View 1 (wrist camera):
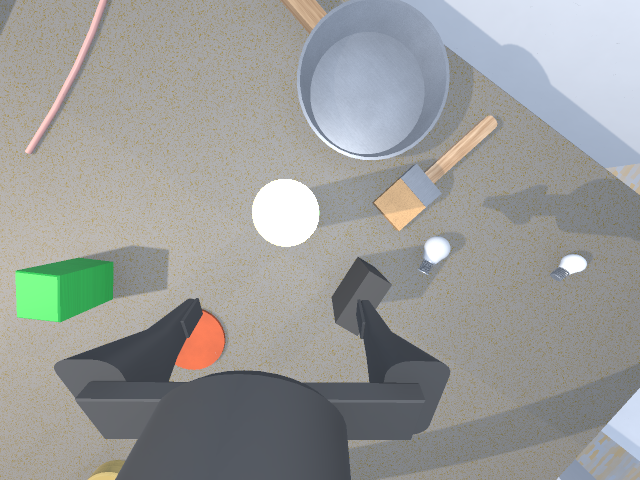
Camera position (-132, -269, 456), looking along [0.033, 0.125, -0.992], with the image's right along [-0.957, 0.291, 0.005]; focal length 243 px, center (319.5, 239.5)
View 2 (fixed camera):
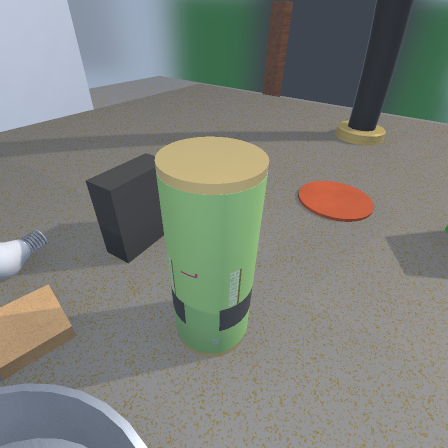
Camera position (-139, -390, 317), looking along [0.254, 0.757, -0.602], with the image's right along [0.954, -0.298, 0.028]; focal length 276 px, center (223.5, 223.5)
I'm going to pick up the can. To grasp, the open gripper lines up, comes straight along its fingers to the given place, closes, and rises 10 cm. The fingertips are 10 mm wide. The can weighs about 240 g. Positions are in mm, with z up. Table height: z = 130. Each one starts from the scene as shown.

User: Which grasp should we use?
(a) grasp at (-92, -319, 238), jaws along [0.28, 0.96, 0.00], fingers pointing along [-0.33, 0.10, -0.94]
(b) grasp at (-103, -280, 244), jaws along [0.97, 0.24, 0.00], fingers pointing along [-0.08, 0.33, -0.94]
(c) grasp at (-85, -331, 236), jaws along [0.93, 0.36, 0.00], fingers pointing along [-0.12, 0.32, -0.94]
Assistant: (b)
